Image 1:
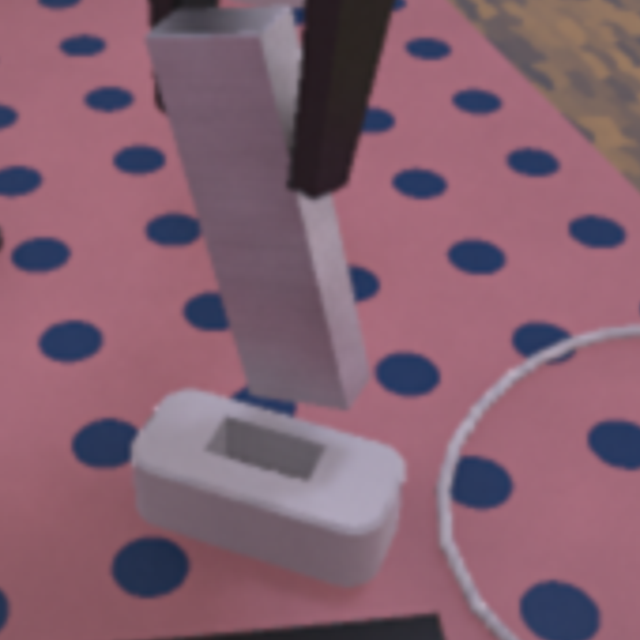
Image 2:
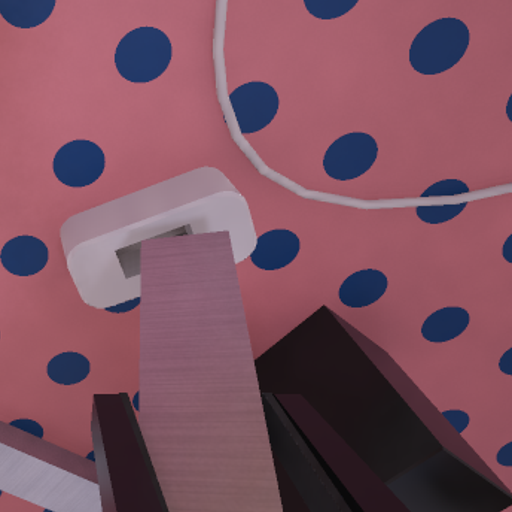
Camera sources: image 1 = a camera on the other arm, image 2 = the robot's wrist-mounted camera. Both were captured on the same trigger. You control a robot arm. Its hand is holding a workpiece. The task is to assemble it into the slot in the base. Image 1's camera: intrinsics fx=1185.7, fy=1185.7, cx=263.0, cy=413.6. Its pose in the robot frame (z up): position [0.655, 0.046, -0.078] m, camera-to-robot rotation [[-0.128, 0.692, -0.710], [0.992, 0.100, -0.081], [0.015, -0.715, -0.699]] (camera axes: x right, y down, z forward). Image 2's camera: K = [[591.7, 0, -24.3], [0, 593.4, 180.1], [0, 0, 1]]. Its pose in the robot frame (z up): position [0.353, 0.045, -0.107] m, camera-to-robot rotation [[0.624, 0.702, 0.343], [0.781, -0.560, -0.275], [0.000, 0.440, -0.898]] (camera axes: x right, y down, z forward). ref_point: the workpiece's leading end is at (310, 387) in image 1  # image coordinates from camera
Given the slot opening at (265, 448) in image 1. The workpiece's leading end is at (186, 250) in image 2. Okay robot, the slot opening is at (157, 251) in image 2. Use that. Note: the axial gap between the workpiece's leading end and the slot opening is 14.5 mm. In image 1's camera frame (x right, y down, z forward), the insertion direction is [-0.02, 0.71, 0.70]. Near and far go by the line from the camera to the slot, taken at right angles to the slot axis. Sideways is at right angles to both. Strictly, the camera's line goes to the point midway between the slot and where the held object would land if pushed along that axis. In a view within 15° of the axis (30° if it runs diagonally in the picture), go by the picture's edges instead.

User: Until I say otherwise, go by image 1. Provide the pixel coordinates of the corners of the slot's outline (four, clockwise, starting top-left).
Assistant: (225, 415), (327, 445), (308, 482), (203, 450)
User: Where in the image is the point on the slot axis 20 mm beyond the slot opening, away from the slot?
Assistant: (267, 382)
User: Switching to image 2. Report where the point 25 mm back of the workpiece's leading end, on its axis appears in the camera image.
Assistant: (192, 309)
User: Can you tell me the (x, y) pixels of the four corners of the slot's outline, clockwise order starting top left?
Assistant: (114, 250), (189, 223), (199, 253), (125, 279)
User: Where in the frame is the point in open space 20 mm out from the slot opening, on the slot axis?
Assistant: (175, 289)
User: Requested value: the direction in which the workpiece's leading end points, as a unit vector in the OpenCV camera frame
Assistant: [0.24, -0.52, 0.82]
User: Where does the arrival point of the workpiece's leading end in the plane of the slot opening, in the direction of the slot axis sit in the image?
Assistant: (172, 225)
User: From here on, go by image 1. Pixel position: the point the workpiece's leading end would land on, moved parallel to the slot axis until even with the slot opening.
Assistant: (307, 434)
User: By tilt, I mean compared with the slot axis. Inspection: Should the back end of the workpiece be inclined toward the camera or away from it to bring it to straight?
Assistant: The back end should be inclined 5° toward the camera.
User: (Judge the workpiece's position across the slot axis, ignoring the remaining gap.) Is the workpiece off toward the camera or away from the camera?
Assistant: away from the camera
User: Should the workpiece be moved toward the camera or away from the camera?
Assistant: toward the camera
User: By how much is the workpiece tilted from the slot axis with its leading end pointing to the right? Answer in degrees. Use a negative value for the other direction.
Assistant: 14
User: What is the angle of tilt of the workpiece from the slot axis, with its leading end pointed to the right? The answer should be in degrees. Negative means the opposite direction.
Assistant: 14
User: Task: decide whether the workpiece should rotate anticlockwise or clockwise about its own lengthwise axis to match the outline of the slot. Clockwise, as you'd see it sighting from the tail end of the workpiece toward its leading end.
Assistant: Anticlockwise
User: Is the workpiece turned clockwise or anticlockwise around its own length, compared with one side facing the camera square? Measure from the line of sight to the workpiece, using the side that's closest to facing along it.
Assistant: Clockwise
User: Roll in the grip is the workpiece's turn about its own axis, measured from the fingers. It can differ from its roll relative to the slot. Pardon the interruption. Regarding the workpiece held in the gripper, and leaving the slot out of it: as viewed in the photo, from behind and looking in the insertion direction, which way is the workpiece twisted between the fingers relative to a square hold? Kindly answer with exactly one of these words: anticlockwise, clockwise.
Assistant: anticlockwise
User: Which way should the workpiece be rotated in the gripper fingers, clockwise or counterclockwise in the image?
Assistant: Clockwise
